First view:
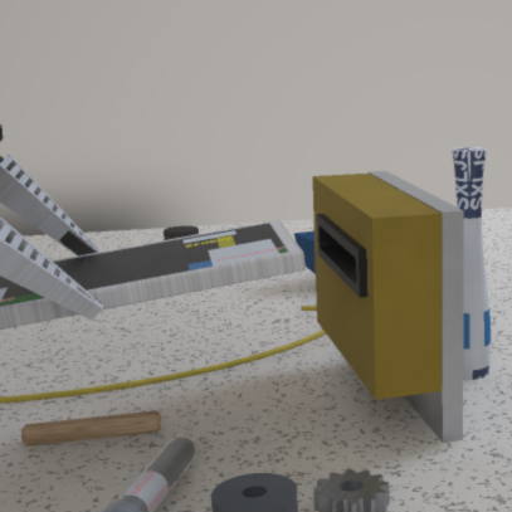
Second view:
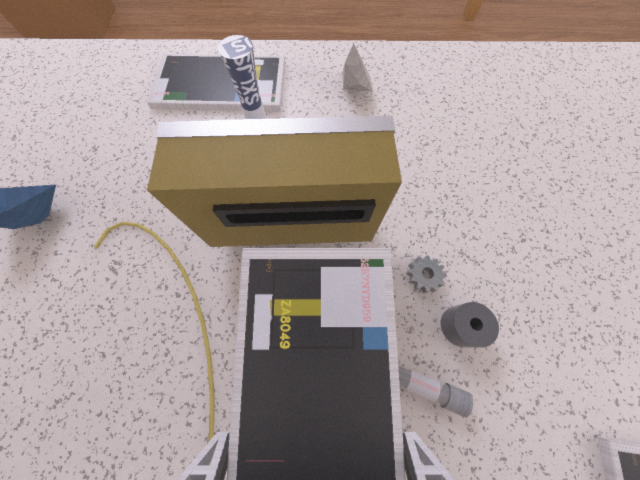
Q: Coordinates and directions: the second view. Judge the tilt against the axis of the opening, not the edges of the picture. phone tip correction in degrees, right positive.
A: -2
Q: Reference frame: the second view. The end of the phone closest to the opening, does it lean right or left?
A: It leans right.
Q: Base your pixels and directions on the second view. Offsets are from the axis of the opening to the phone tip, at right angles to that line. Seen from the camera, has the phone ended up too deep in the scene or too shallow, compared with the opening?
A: Too shallow
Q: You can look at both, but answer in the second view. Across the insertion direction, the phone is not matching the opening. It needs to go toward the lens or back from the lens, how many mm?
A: Back from the lens, 8.4 mm.
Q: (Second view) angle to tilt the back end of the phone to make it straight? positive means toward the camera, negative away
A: +7°
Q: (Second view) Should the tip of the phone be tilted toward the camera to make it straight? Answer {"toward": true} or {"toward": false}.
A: {"toward": false}
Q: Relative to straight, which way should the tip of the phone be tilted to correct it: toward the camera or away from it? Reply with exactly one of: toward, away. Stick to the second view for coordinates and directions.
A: away
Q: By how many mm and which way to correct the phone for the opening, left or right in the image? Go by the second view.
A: 9.7 mm left
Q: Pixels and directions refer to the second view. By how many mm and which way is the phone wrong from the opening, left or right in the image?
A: 9.7 mm right
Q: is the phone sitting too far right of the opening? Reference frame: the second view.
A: yes
